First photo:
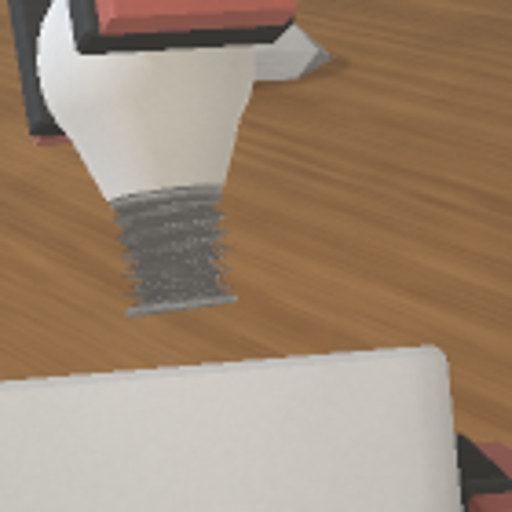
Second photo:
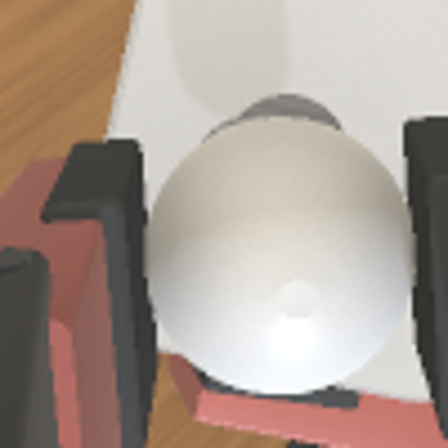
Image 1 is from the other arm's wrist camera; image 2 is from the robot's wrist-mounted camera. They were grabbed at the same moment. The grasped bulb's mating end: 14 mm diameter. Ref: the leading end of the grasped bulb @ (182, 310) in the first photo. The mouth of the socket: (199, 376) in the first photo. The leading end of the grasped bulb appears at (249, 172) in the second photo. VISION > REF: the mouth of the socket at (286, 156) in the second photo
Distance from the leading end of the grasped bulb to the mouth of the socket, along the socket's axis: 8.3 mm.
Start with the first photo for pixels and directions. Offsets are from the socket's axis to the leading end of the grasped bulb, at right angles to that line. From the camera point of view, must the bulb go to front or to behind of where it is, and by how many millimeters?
To front, 4.5 mm
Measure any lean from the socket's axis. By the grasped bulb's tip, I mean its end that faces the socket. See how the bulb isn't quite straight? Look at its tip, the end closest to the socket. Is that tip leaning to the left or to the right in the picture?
Right
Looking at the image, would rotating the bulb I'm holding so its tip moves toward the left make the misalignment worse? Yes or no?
No
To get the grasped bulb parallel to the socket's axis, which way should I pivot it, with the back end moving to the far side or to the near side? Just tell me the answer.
far side
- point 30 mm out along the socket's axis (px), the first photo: (178, 123)
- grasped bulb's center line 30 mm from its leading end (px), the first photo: (146, 62)
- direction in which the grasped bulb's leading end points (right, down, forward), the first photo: [0.14, 0.99, 0.01]
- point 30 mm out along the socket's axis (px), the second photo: (299, 207)
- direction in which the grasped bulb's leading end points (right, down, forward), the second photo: [-0.14, -0.13, 0.98]
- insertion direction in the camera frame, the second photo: [-0.06, -0.05, 1.00]
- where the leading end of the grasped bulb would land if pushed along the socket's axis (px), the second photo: (247, 159)
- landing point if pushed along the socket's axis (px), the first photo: (187, 379)
